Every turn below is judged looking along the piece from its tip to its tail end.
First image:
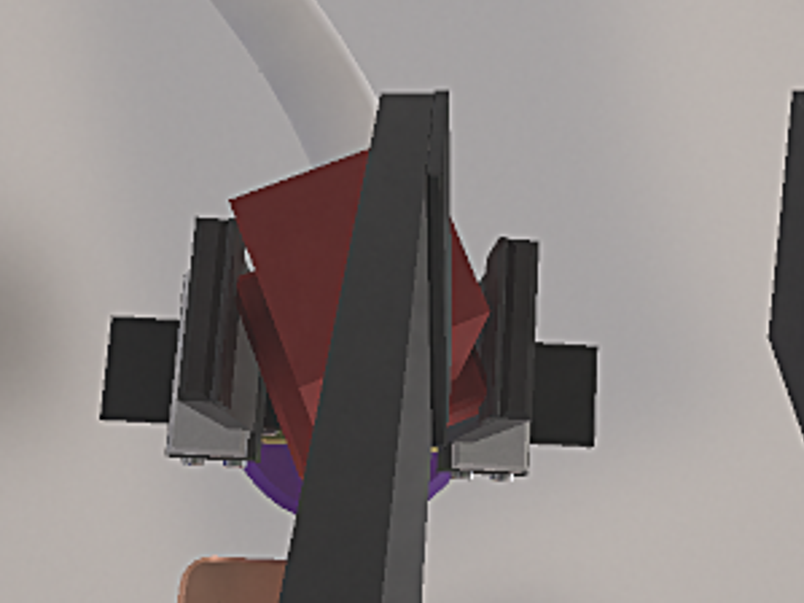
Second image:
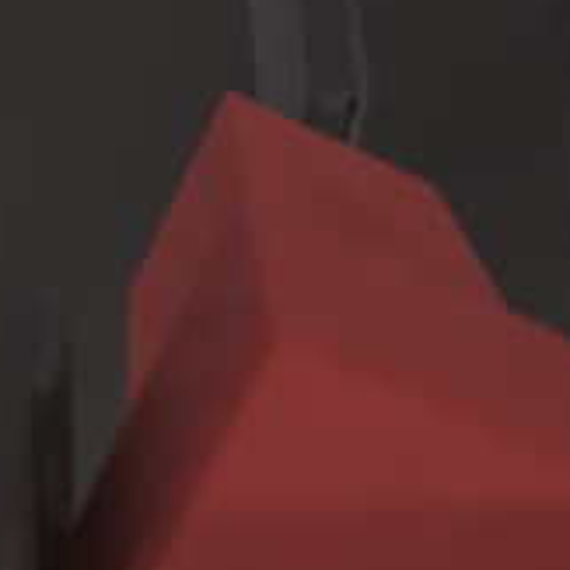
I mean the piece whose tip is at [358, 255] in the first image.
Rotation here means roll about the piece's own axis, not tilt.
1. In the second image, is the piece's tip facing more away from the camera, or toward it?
away

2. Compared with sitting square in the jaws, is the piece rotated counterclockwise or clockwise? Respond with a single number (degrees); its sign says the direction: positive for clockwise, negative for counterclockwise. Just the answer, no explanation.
-25

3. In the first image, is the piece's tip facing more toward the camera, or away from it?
toward

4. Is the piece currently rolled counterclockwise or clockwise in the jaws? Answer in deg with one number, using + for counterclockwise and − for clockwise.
25
